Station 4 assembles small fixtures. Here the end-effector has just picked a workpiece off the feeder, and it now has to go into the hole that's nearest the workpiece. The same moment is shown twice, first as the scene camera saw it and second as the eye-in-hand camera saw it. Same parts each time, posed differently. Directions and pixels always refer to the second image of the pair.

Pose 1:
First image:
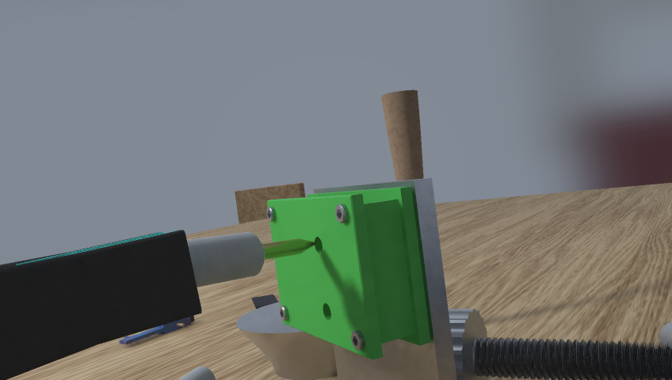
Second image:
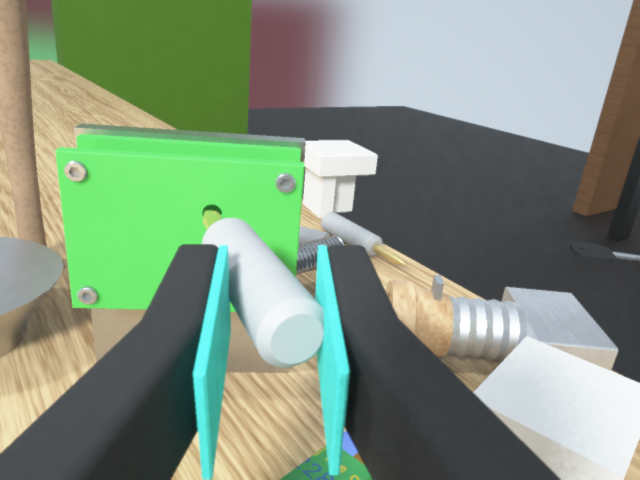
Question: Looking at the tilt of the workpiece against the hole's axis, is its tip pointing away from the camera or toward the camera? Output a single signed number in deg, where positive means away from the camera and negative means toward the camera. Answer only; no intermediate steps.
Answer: 7
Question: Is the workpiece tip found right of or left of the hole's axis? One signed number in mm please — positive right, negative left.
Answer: -2
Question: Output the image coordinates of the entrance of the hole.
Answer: (212, 213)

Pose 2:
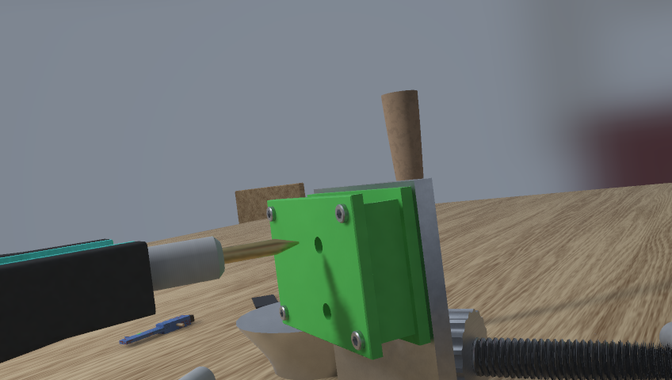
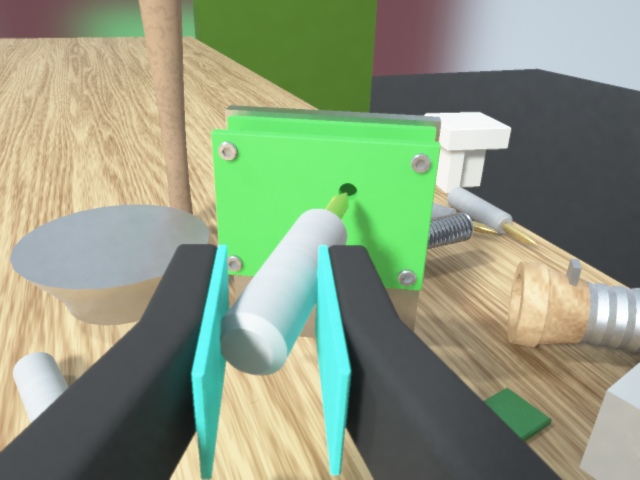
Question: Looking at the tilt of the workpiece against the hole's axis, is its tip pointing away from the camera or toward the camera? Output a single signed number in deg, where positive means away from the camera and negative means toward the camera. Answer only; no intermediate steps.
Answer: -2
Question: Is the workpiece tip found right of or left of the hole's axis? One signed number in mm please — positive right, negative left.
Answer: 0
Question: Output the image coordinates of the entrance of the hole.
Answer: (347, 192)

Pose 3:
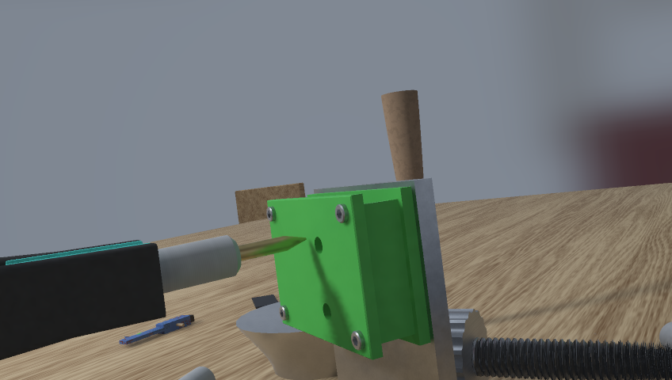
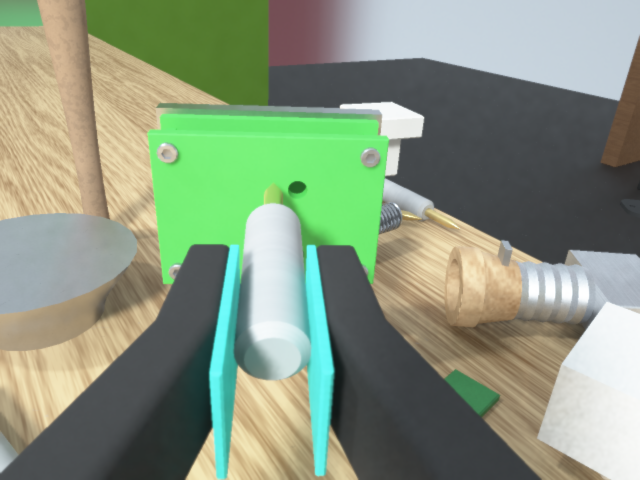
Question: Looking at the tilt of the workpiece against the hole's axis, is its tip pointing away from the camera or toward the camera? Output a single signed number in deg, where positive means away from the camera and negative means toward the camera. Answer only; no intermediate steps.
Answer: -2
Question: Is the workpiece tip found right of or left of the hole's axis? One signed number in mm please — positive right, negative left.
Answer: -7
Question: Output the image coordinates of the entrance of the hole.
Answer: (297, 189)

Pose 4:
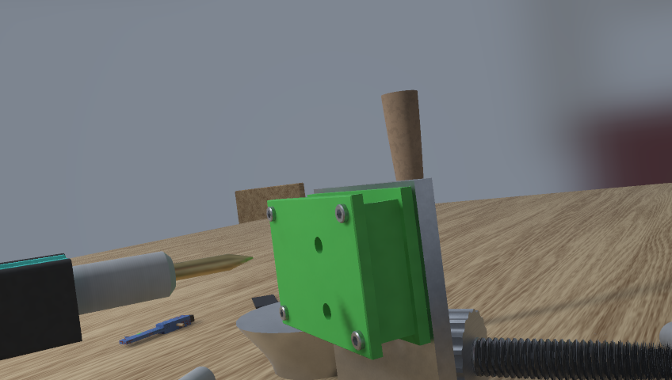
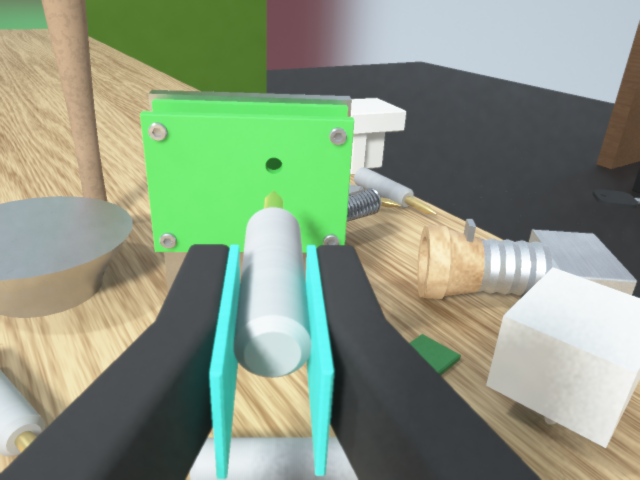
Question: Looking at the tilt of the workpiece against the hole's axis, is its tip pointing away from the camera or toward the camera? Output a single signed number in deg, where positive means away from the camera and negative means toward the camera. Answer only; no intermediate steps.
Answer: 0
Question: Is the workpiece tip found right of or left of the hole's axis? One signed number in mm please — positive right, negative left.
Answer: 0
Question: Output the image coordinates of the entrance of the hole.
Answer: (273, 165)
